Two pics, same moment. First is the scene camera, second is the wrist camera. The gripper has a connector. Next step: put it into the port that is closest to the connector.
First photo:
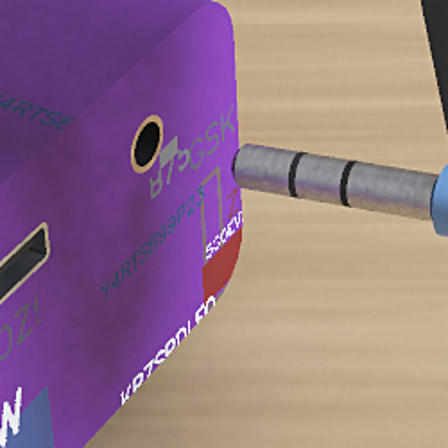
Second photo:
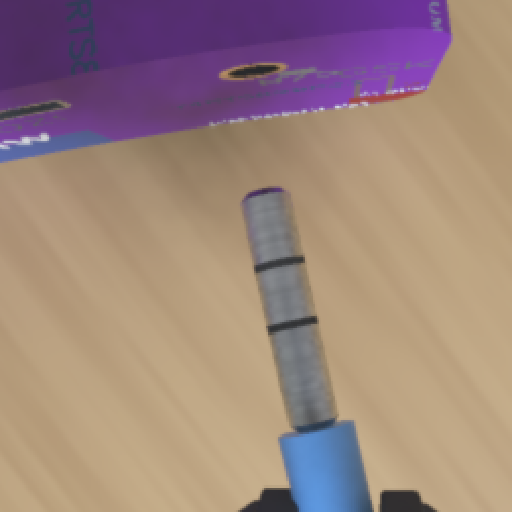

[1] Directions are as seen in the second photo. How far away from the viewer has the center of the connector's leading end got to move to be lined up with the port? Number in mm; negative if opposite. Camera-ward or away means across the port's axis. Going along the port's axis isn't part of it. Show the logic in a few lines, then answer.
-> The second photo: leading end at (263, 191), port at (253, 71)
The first photo: leading end at (238, 164), port at (147, 144)
Let g be the gap along the axis, d the offset away from the second photo's camera, and s the offset to the right in the second photo
s ≈ -0.7 mm
In the second photo it looks 14.9 mm out along the axis: 0.98 g + 0.2 d = 14.9
In the first photo it looks -1.4 mm across the axis (down is positive): 0.8 d - 0.6 s = -1.4
Solving: g = 15.7 mm, d = -2.3 mm
Final answer: 2.3
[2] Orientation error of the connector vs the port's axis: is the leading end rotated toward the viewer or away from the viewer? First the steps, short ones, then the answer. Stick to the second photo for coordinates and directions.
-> If it were straight, the connector would be seen about 86° from end-on
It's seen about 80° from end-on
Its rear end leans 86 - 80 = 6° toward the viewer, so its leading end points away from the viewer
Final answer: away
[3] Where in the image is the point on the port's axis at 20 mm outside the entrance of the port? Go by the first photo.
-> (268, 184)
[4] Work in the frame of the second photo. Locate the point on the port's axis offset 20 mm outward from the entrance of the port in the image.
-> (273, 225)
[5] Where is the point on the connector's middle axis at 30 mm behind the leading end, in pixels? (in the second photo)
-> (315, 428)
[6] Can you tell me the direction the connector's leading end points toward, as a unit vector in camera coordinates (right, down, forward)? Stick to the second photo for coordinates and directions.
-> [-0.22, -0.97, -0.05]
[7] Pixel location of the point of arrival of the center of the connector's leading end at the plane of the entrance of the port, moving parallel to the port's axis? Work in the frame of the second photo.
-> (248, 68)
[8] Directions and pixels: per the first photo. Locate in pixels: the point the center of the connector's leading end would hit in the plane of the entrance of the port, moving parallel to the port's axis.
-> (144, 133)
